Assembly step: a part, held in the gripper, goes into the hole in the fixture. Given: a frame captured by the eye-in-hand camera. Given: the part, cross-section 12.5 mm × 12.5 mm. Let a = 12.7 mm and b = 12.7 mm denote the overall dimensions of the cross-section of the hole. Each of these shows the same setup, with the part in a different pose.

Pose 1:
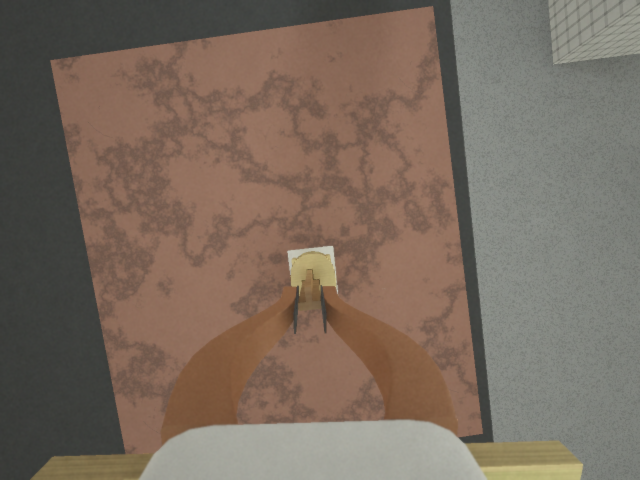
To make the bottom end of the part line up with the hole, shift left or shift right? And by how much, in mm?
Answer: 0.0 mm
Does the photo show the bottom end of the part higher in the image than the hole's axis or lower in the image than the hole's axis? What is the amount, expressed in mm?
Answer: 0.0 mm
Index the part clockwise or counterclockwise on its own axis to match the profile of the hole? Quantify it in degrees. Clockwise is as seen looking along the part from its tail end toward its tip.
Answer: 0.0°
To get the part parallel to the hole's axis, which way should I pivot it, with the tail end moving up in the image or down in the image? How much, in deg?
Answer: up, 0.1°
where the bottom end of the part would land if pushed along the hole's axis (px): [310, 278]

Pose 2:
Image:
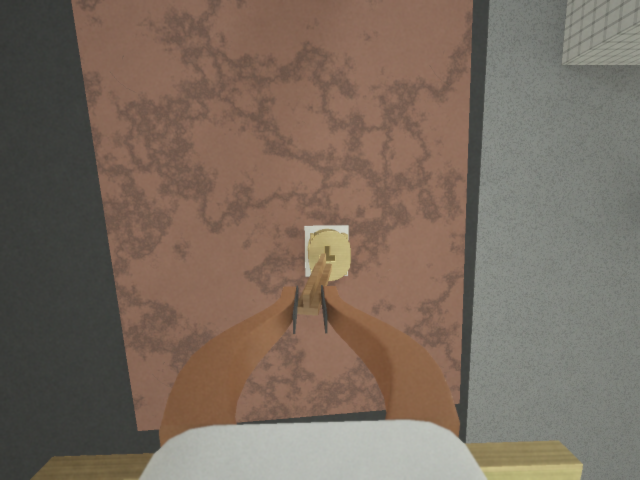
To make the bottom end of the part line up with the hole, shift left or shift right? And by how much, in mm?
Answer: right, 4.4 mm
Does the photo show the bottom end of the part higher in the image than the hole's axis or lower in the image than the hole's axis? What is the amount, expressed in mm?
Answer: lower, 3.0 mm
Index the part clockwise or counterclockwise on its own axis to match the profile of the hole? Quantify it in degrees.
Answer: 0.0°
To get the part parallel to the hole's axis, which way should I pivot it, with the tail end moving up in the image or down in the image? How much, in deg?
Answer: up, 10.6°
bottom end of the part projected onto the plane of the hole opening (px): [322, 257]

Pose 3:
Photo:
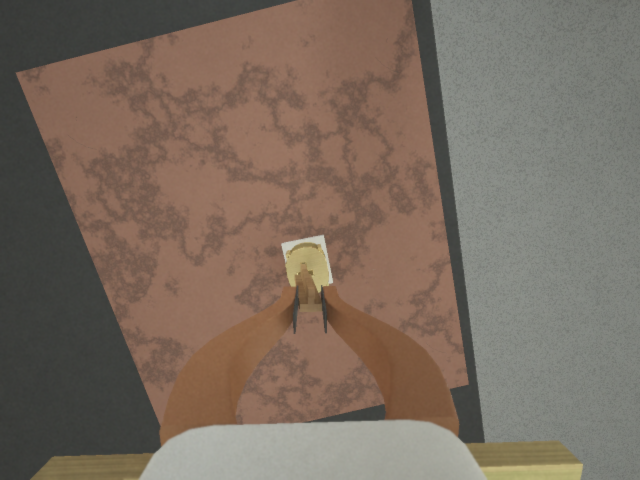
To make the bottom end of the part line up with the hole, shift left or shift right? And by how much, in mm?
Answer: right, 1.3 mm
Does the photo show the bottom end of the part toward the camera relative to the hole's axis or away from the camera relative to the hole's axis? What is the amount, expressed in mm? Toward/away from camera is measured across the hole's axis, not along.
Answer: toward, 3.1 mm
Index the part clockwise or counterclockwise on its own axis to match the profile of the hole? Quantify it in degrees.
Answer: counterclockwise, 12.9°
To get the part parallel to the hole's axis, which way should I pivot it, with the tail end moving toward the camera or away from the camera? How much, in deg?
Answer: away, 2.4°
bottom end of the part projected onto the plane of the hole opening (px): [303, 266]

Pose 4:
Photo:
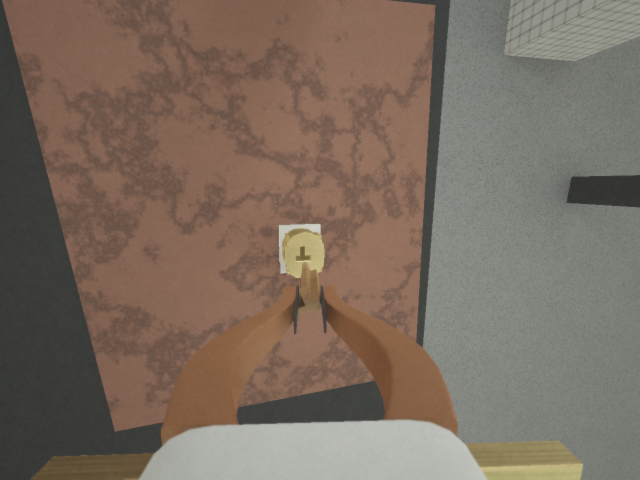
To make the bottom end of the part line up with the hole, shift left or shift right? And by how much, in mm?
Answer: right, 1.2 mm
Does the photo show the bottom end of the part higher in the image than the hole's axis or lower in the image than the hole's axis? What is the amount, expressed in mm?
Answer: lower, 4.9 mm
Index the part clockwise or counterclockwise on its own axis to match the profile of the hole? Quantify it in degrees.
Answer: clockwise, 21.0°
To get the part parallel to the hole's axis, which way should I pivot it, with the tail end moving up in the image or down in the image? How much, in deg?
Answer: down, 2.5°
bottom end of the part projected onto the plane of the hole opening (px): [301, 259]
